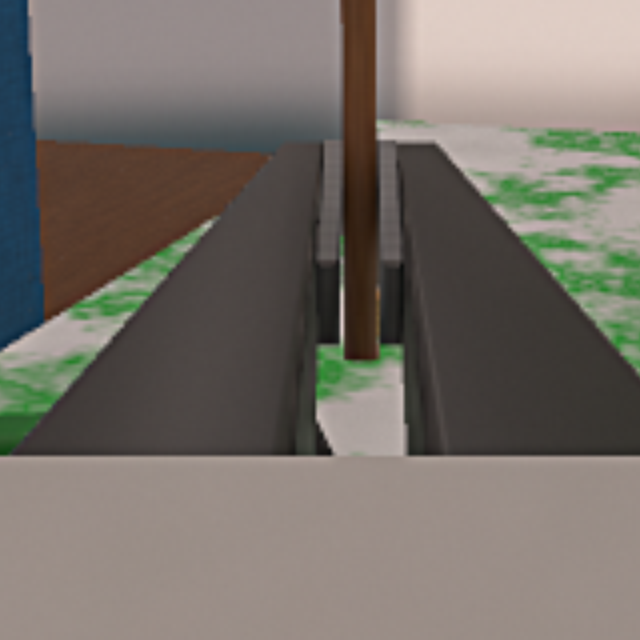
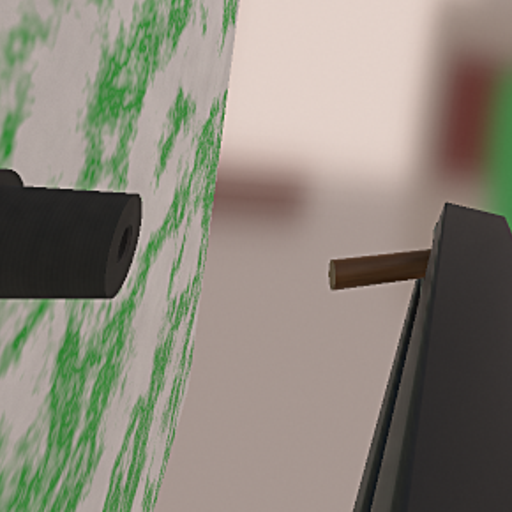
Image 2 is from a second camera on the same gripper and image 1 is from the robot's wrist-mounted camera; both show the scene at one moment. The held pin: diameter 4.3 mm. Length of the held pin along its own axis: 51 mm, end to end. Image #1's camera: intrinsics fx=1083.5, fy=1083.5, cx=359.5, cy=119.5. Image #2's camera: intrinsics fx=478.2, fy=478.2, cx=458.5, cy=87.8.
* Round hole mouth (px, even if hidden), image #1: (364, 544)
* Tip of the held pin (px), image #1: (361, 358)
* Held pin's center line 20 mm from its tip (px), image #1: (360, 194)
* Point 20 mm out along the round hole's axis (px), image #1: (364, 400)
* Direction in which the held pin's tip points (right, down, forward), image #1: [0.01, 1.00, 0.01]
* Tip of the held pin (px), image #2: (332, 275)
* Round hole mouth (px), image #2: (125, 244)
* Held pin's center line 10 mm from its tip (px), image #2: (396, 267)
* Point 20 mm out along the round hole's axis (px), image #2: (280, 250)
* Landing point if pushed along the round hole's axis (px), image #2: (112, 270)
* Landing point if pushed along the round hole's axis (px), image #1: (361, 563)
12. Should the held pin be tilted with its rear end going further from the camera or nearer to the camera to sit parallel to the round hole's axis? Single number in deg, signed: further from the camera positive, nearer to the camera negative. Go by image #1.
-10
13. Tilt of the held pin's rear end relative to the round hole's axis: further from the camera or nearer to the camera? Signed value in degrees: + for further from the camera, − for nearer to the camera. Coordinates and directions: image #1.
10
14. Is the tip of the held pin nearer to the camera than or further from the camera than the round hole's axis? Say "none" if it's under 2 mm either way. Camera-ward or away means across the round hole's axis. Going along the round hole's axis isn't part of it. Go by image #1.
Nearer
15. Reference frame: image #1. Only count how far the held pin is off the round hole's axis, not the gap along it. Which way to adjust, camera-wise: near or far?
Far.
